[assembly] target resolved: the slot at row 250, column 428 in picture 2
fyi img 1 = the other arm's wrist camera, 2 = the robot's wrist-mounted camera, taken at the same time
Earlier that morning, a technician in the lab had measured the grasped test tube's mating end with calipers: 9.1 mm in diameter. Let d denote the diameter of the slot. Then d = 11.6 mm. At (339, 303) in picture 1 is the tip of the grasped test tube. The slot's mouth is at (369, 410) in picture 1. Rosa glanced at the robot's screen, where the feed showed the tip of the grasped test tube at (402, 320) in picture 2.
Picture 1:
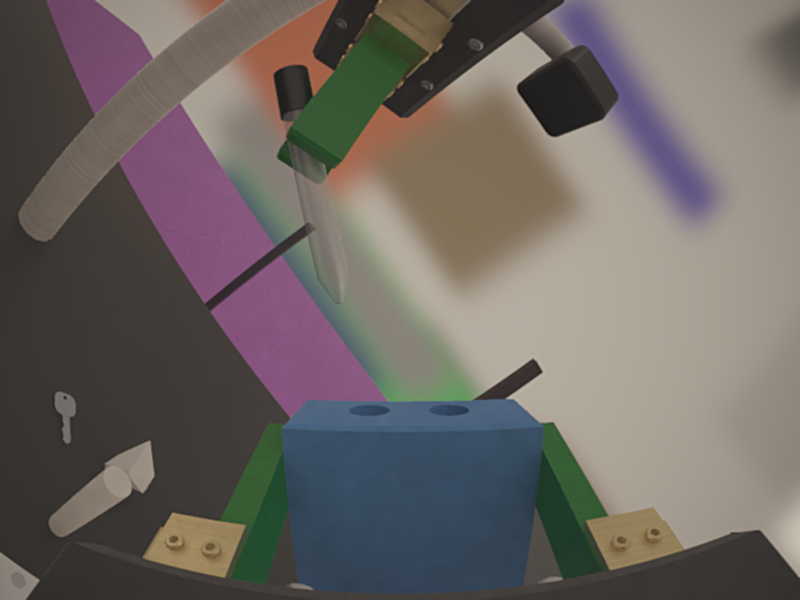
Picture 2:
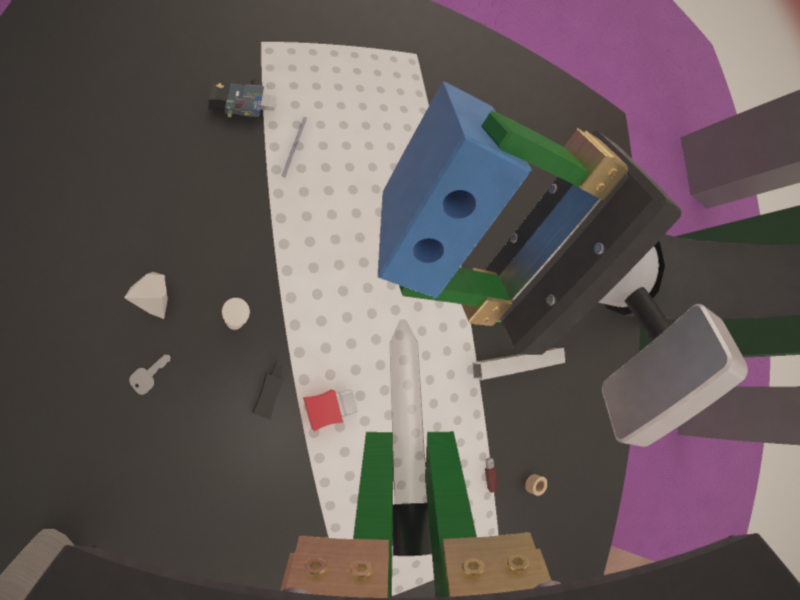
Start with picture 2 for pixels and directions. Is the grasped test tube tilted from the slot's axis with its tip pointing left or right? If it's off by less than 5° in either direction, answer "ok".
ok

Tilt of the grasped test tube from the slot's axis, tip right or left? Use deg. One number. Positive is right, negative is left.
-1

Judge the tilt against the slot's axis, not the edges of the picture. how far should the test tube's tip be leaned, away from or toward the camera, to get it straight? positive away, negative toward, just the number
+15°

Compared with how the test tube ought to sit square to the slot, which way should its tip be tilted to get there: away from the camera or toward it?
Away from the camera

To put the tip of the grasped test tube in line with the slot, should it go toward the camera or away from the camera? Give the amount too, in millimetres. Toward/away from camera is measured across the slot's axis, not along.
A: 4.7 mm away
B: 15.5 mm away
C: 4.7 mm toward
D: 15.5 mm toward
C
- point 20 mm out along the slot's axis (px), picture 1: (368, 339)
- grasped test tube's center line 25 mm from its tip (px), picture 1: (320, 219)
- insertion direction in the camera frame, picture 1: [0.00, 1.00, 0.02]
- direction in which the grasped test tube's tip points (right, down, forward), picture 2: [-0.04, -0.87, 0.50]
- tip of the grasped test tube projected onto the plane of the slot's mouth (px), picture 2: (402, 261)
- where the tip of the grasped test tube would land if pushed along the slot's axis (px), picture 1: (340, 403)

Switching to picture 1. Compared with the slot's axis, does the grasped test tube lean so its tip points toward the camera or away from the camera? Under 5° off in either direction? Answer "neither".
away

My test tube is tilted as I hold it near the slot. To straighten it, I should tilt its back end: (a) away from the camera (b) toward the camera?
a
